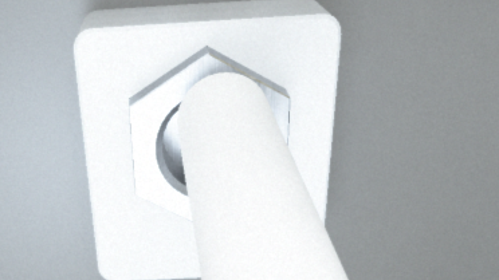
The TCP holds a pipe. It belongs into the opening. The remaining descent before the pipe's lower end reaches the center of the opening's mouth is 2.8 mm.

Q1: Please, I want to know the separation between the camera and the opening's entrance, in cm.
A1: 19.8 cm
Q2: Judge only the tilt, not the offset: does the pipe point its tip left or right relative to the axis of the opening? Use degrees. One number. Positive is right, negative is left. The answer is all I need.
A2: -1
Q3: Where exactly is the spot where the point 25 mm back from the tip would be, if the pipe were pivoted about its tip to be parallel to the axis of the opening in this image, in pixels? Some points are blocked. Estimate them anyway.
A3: (232, 152)
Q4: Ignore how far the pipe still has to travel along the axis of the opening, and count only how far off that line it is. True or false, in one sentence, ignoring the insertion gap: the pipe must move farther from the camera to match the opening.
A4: True, it must move farther from the camera.
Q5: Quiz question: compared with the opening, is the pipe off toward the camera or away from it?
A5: Toward it
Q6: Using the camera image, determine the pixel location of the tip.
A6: (223, 119)
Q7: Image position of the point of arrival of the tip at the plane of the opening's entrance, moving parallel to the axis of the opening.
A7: (222, 116)
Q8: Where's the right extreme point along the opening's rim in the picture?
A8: (256, 135)
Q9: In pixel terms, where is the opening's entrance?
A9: (209, 148)
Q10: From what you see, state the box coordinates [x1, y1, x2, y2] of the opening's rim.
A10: [162, 100, 257, 193]
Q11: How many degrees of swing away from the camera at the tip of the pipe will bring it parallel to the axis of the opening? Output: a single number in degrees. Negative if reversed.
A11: 4
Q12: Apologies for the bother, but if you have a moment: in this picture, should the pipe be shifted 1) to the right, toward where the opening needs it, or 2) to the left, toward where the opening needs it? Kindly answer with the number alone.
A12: 2
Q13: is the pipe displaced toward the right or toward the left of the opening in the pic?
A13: toward the right
